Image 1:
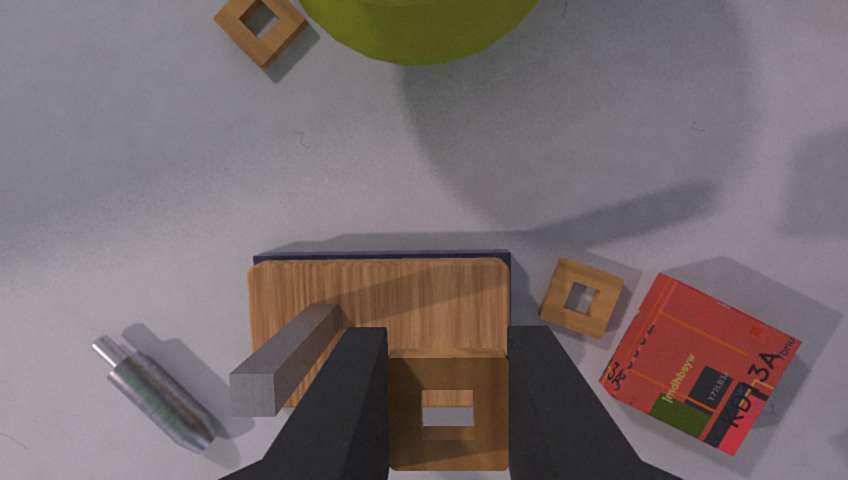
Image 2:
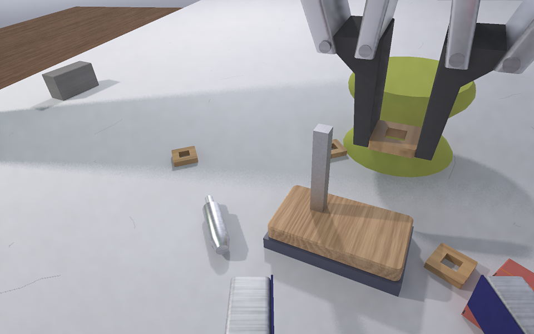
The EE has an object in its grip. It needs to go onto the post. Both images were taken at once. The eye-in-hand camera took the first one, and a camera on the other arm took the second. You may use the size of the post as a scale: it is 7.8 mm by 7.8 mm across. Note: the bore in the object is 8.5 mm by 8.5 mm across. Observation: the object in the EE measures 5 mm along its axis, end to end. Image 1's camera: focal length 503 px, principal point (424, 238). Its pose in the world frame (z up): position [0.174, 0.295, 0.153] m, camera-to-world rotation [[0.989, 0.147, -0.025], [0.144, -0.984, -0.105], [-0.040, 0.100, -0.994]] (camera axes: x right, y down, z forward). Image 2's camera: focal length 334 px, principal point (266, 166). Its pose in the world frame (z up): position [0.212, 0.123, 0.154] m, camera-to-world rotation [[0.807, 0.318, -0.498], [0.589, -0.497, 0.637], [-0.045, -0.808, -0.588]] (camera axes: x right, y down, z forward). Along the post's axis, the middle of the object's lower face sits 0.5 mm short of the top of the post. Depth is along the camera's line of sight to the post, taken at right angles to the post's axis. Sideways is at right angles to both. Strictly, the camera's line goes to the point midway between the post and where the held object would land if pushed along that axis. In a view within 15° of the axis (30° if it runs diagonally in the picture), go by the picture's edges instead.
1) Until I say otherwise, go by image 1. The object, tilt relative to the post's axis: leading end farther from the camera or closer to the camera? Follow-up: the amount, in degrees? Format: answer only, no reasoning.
Closer, 2 degrees
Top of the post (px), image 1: (252, 395)
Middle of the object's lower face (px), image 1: (447, 402)
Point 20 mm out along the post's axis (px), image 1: (195, 456)
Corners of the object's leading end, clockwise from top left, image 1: (389, 347), (505, 347), (505, 455), (392, 455)
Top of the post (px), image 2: (323, 128)
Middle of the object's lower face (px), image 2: (394, 142)
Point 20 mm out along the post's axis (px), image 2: (325, 90)
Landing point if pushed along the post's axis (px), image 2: (393, 143)
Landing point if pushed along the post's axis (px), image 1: (447, 400)
